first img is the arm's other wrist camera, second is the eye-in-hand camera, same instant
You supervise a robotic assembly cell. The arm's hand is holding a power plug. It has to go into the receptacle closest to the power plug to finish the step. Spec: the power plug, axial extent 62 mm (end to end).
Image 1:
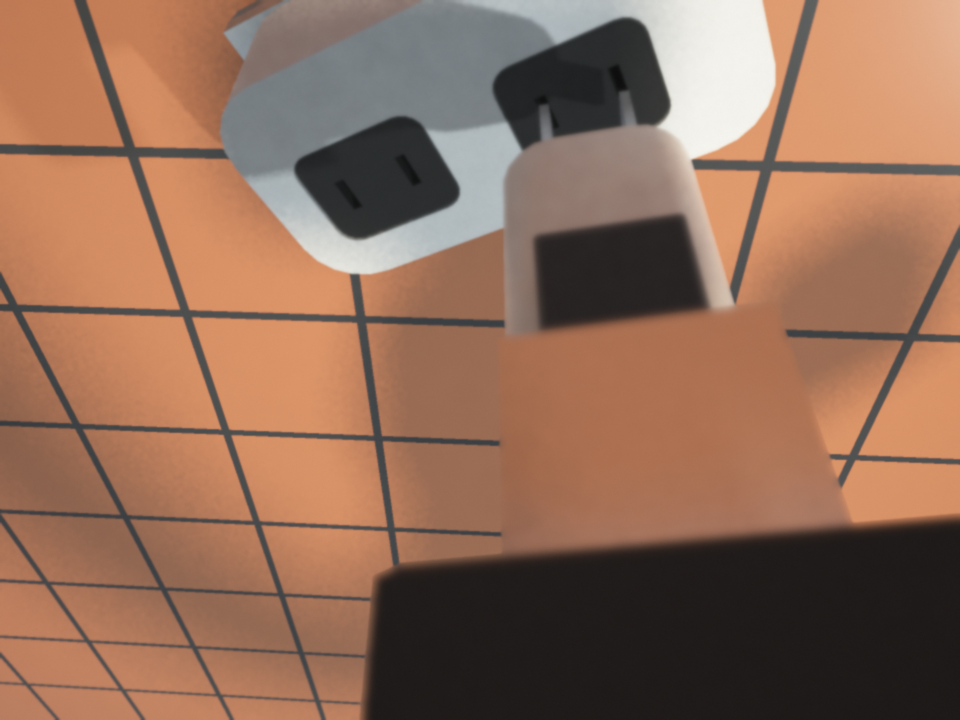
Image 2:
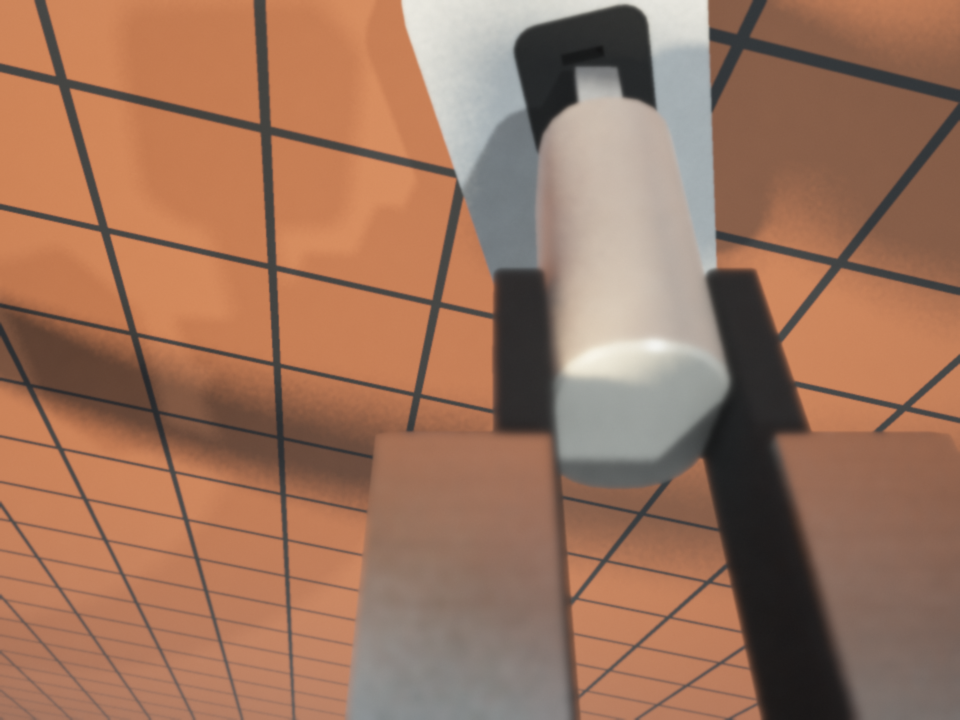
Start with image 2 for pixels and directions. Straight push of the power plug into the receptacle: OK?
Not yet. Roll the power plug 14° anticlockwise, as seen from its rear end. Then slide it straight in.
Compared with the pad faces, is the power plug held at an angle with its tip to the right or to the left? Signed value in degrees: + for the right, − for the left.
1
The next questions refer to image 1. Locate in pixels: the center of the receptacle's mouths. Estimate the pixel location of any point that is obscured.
(582, 98)
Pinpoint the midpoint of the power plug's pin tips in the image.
(585, 114)
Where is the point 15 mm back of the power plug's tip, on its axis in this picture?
(593, 168)
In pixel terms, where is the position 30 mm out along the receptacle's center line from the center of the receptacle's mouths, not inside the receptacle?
(600, 213)
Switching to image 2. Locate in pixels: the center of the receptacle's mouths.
(588, 91)
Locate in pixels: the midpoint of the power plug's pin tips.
(590, 106)
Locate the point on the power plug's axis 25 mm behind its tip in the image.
(603, 206)
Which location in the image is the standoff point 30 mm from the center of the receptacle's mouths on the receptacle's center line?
(606, 206)
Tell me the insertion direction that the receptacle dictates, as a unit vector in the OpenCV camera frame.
[0.01, -0.76, 0.65]
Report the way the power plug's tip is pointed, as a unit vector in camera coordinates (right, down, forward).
[0.02, -0.76, 0.65]
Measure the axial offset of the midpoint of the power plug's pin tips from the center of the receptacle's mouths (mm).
4.8
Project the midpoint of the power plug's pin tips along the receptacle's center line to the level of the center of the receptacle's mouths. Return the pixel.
(588, 90)
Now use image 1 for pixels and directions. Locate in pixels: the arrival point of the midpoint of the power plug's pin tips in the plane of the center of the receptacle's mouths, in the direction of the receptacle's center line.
(582, 98)
